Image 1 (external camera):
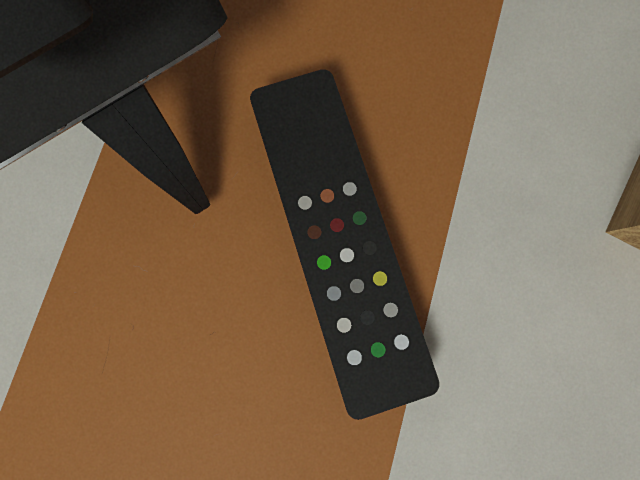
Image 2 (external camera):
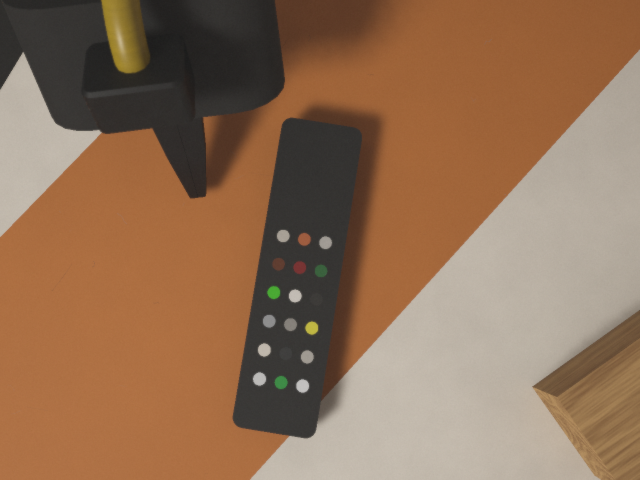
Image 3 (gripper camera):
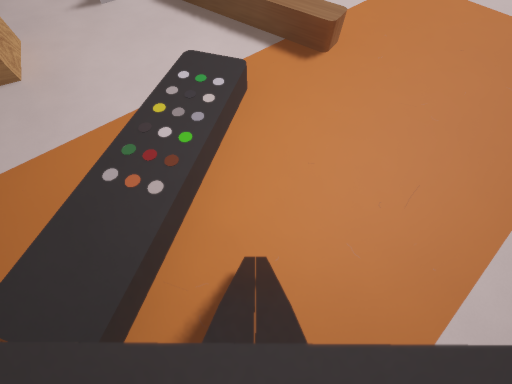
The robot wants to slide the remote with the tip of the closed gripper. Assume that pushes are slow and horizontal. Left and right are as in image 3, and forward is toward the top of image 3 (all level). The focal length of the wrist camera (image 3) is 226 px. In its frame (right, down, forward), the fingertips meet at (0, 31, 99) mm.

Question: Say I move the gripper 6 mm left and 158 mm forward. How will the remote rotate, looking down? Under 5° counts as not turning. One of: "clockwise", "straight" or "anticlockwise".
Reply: straight

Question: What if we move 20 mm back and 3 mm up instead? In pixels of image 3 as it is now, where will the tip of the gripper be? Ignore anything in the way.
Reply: (255, 311)
